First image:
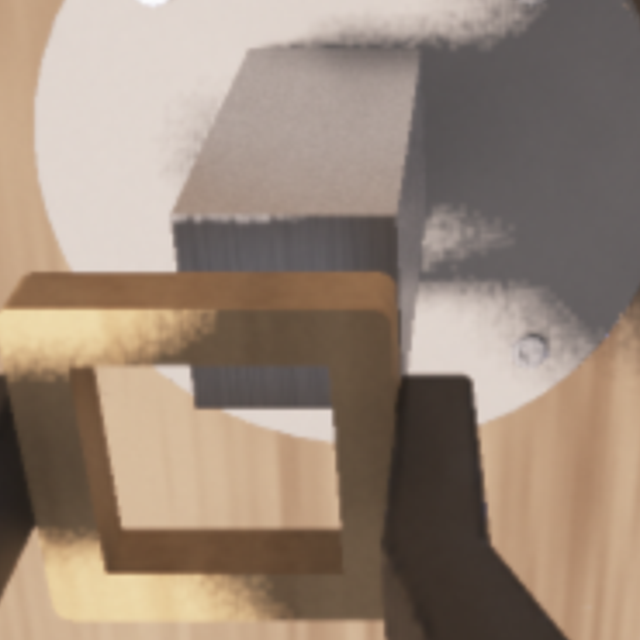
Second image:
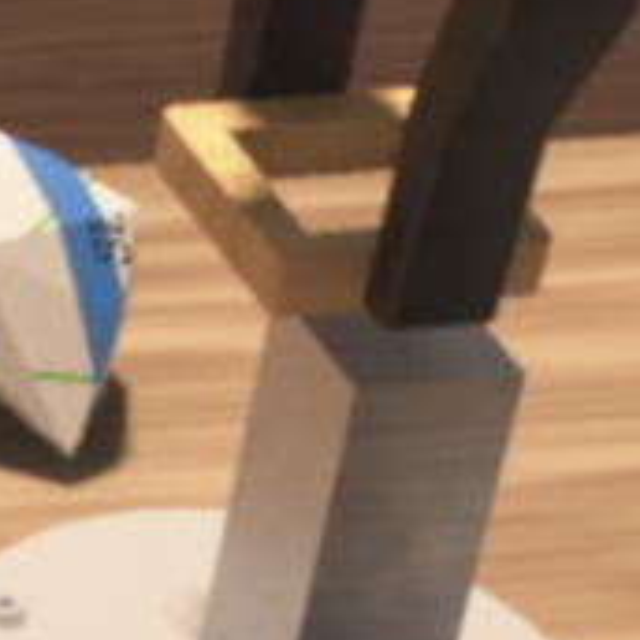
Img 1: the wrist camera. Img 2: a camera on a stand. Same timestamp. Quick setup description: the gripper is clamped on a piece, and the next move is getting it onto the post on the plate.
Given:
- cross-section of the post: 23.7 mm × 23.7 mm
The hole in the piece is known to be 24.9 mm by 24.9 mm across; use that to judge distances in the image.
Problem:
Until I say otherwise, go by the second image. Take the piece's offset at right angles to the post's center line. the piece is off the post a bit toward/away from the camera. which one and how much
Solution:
away, 1.2 mm
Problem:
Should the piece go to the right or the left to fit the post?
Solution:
It should go to the right.
